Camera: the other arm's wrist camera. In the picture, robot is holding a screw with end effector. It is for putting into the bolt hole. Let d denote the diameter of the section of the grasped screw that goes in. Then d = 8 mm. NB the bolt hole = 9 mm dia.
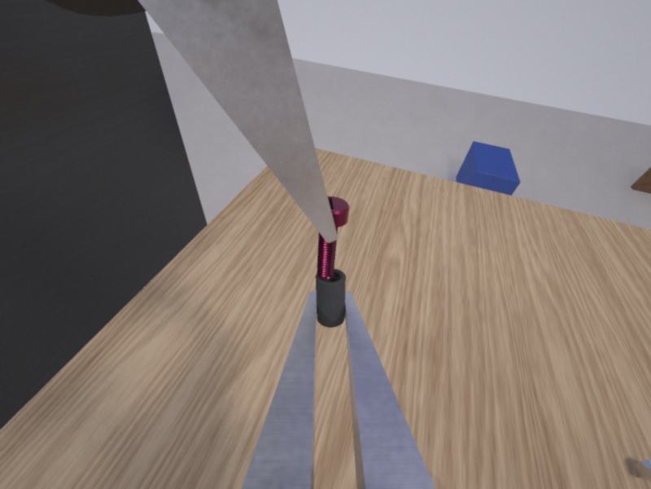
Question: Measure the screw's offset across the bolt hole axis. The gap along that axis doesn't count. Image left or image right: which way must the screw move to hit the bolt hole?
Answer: Image right
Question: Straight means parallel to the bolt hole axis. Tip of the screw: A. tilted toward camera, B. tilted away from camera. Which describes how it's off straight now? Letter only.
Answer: B
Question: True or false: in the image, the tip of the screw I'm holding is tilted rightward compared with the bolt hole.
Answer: False
